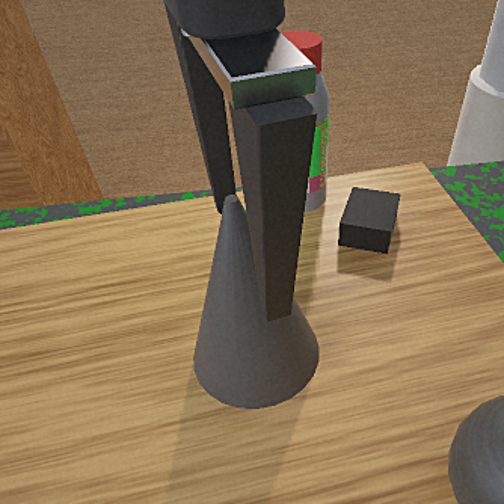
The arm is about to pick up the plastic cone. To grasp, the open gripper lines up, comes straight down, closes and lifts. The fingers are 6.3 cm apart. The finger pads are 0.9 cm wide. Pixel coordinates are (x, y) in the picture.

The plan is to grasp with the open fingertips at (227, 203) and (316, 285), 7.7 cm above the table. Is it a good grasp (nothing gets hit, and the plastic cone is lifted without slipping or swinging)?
No.
